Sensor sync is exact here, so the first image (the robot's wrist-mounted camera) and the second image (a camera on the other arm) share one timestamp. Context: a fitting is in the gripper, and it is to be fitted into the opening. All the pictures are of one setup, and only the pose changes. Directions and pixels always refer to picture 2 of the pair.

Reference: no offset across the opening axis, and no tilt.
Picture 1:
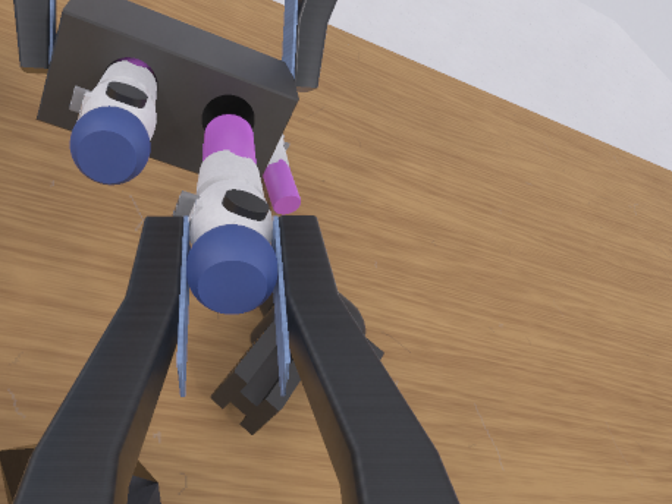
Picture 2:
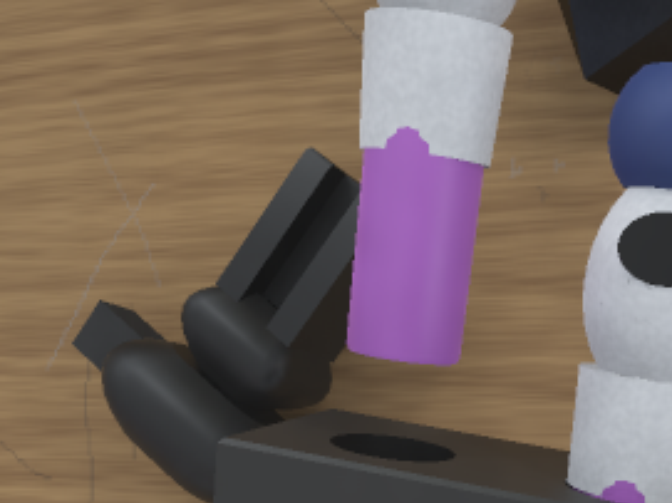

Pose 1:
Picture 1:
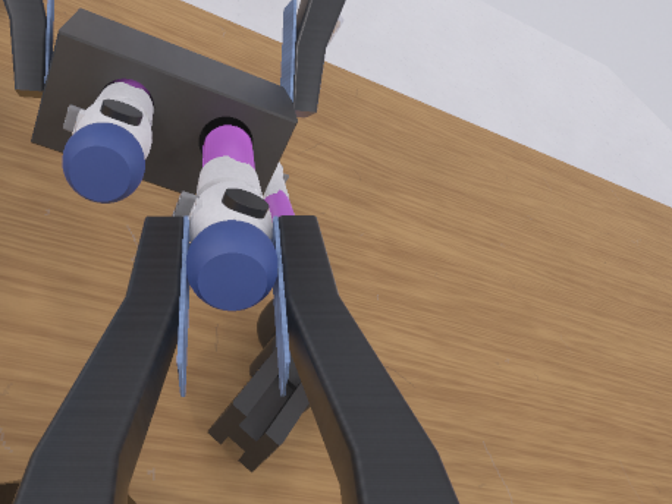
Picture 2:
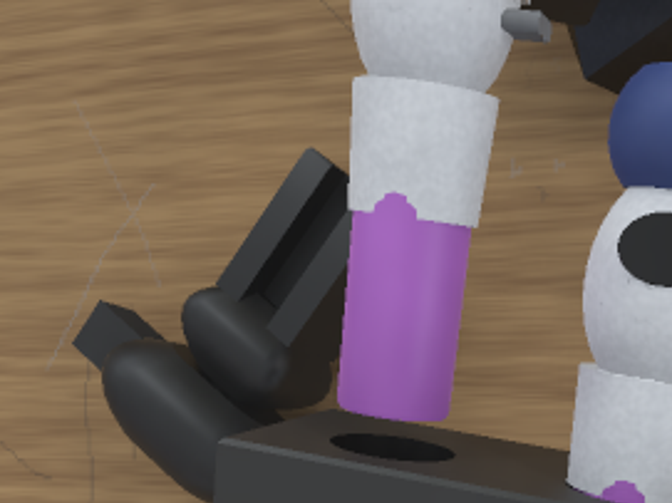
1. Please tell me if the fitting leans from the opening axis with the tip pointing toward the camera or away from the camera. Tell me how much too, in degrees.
0°

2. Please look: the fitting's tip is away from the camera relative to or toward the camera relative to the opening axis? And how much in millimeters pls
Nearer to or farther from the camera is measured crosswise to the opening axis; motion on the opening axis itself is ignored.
Toward, 0.3 mm
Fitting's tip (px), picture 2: (392, 410)

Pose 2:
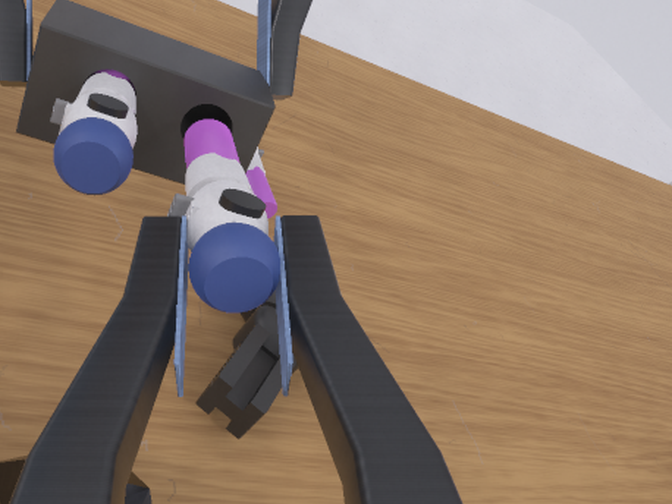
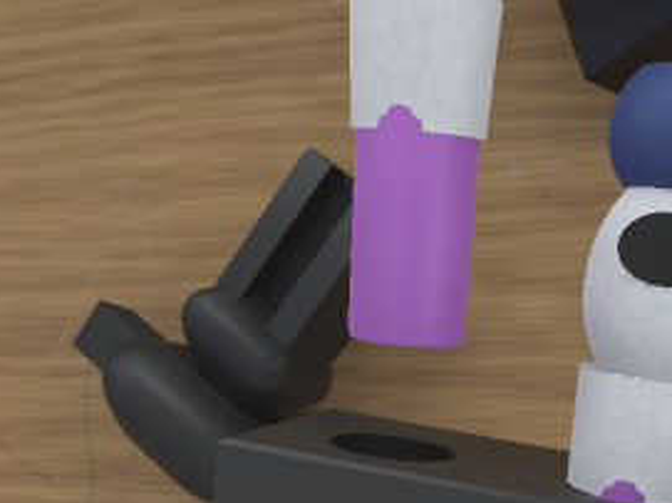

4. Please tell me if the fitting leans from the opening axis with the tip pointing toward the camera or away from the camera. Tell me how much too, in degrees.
Away, 1°

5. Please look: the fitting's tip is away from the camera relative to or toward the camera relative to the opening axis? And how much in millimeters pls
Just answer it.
Toward, 1.9 mm
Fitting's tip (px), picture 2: (406, 340)

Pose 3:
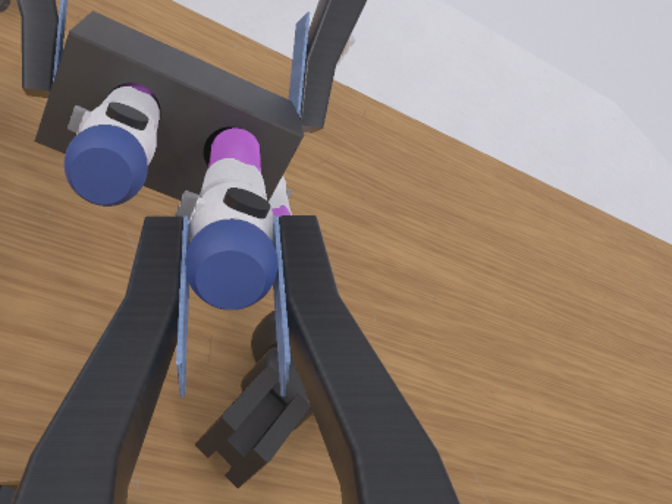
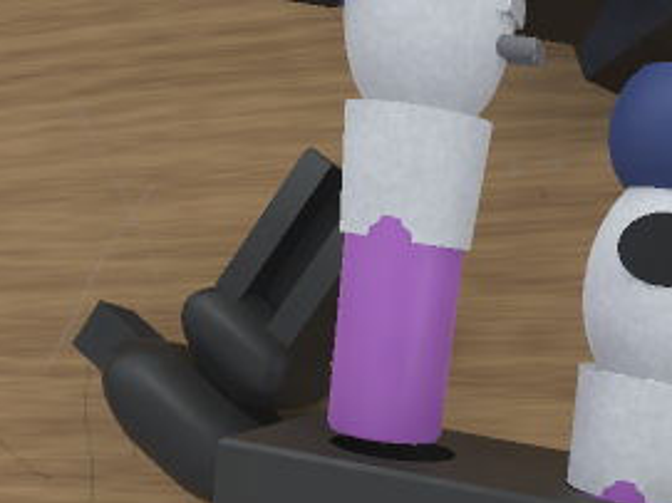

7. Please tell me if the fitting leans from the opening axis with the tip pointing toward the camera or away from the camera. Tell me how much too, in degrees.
0°

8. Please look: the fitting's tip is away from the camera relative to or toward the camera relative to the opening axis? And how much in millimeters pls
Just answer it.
Toward, 1.4 mm
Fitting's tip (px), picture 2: (383, 432)
